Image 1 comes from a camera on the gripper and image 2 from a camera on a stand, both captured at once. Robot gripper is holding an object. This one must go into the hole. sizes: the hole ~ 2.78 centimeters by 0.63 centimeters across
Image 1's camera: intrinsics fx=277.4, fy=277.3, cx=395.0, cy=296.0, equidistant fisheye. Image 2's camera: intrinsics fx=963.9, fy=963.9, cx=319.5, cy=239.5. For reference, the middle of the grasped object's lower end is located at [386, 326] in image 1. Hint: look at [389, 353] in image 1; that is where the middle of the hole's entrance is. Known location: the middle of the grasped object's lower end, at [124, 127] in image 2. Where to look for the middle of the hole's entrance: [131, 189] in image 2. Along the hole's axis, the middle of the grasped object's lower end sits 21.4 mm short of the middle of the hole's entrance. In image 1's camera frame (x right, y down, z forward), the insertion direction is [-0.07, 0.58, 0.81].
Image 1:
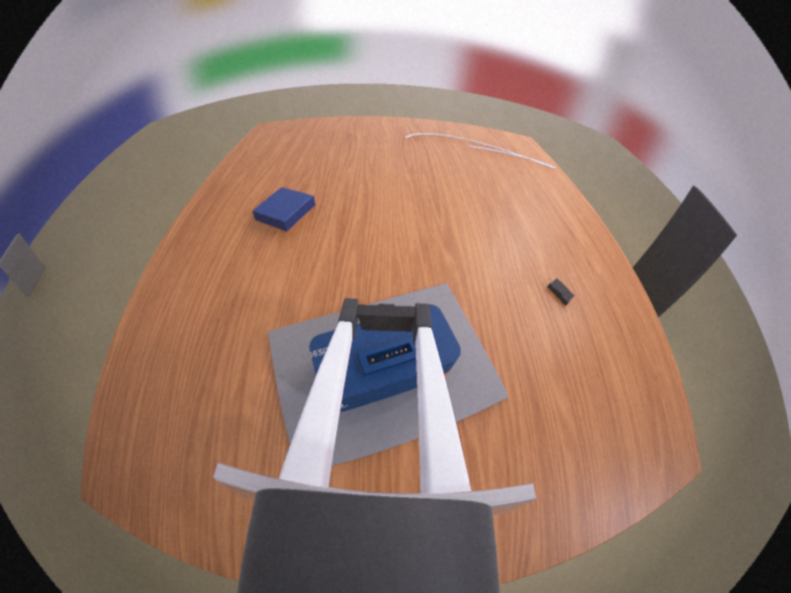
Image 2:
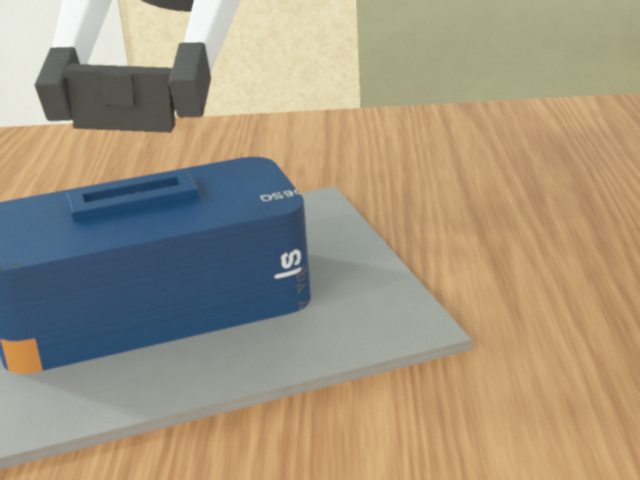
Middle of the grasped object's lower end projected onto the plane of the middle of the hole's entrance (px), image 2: [136, 198]
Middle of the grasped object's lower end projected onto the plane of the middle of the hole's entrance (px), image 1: [385, 344]
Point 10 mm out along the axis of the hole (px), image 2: [126, 157]
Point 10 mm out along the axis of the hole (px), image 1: [390, 346]
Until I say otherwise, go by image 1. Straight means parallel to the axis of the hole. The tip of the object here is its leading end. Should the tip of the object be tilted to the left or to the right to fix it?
The tip should be tilted to the left.
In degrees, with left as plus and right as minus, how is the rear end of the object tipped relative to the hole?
+4°
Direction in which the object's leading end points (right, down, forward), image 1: [0.01, 0.57, 0.82]
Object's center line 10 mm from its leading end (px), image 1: [386, 317]
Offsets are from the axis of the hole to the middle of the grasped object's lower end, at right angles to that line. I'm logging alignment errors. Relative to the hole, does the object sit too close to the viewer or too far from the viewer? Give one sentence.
It sits too far from the viewer.
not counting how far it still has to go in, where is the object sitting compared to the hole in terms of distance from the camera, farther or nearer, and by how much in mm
farther, 6.0 mm
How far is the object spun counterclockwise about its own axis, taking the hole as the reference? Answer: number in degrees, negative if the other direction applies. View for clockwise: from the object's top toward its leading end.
-23
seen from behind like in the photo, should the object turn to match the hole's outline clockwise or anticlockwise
anticlockwise
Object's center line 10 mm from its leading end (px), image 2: [121, 92]
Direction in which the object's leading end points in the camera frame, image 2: [-0.02, 0.89, 0.46]
